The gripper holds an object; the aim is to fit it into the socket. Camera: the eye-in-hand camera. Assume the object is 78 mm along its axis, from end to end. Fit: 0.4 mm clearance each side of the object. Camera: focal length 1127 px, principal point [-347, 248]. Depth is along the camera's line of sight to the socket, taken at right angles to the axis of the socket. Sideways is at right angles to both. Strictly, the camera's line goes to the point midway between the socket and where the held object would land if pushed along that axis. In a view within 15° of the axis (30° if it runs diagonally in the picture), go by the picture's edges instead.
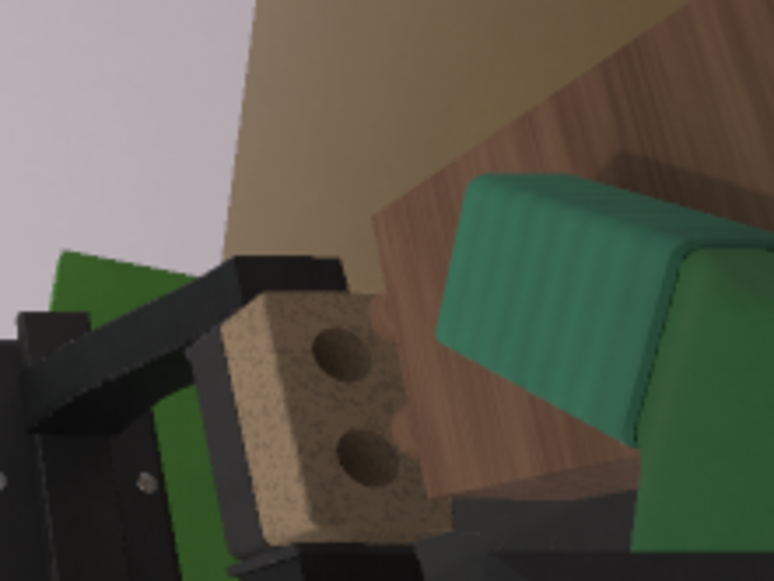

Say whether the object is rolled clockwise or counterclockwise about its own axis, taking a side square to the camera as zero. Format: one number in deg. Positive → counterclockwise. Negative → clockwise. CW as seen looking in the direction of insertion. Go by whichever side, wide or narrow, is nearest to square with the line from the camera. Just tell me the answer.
-22
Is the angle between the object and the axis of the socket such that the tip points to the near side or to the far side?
far side
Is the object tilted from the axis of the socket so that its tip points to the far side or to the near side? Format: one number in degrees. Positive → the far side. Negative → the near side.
6
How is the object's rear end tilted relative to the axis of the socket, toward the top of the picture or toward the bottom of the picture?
down
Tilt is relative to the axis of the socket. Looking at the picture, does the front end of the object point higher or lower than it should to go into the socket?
higher
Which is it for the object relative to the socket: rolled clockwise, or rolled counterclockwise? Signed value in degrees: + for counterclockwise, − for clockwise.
0
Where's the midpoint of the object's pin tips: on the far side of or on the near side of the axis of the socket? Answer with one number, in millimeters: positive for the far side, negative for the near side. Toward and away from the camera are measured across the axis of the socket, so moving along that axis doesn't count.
-3
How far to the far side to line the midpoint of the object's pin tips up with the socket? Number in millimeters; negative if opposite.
3
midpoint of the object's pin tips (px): [408, 374]
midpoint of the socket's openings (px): [354, 405]
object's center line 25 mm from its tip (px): [526, 327]
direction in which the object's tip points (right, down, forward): [0.08, 0.33, 0.94]
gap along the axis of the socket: 17 mm
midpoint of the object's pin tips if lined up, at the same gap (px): [425, 368]
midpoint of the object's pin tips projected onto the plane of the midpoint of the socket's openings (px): [339, 410]
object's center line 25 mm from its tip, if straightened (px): [537, 307]
